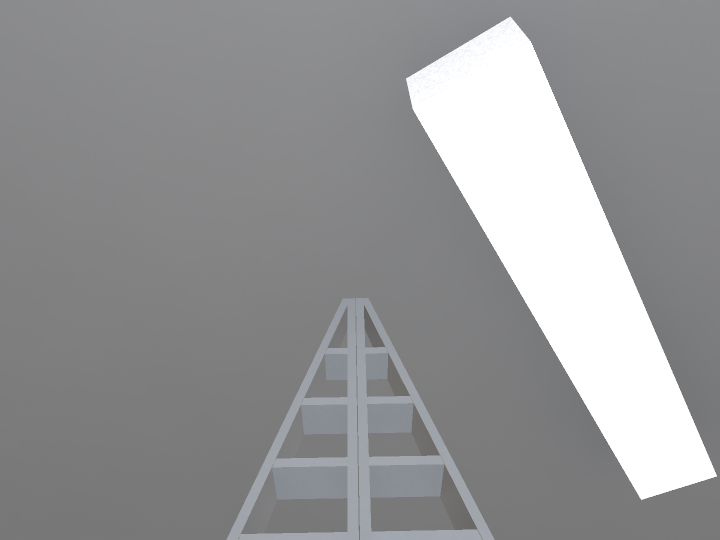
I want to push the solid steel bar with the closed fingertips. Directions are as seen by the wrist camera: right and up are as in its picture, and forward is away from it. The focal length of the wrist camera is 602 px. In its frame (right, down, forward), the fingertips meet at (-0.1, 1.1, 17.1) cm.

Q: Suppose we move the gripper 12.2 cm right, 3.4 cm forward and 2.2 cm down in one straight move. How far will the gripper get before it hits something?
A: About 5.4 cm
